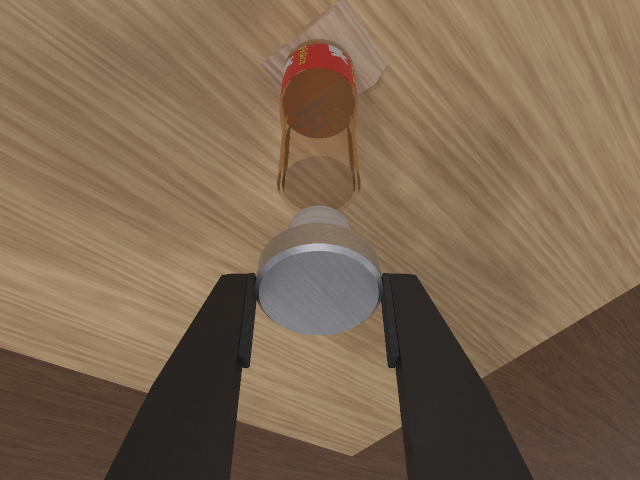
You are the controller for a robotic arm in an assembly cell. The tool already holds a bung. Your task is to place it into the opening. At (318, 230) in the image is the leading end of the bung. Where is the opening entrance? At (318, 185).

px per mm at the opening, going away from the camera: 2.8
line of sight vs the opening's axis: 40.4°

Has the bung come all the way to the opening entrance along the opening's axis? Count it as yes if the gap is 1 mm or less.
no
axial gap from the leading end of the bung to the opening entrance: 1.67 cm
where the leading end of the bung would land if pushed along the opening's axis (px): (318, 186)
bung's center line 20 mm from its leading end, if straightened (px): (318, 295)

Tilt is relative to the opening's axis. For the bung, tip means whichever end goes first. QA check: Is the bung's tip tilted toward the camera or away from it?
The tip is tilted 8.9° away from the camera.

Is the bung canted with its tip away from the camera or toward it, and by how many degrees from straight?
Tip away from the camera, 8.9°
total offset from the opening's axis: 0.02 cm
